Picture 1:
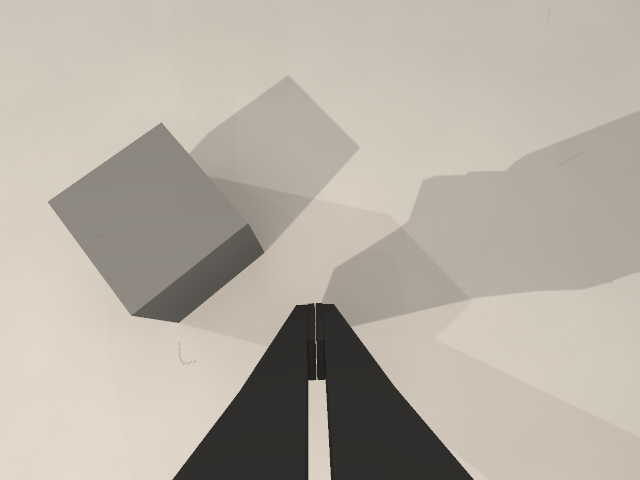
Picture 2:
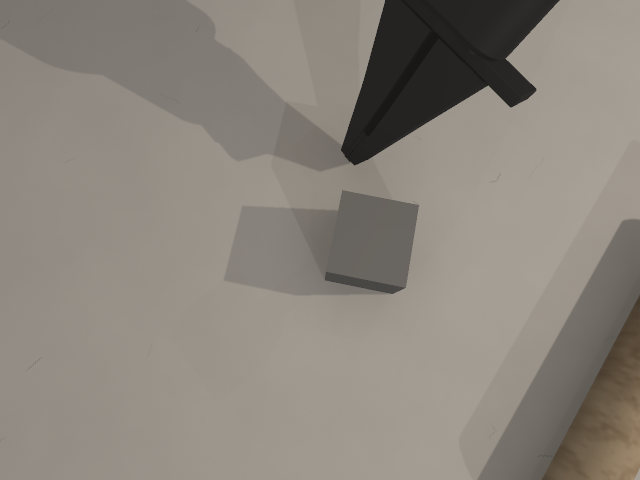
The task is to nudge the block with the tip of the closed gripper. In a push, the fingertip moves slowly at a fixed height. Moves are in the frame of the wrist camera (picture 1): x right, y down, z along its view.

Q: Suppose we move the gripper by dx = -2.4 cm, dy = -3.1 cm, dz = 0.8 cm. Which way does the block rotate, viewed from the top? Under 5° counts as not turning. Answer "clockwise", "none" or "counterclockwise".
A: counterclockwise

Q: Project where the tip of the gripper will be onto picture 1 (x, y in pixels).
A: (248, 233)

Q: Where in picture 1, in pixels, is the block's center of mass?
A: (170, 230)
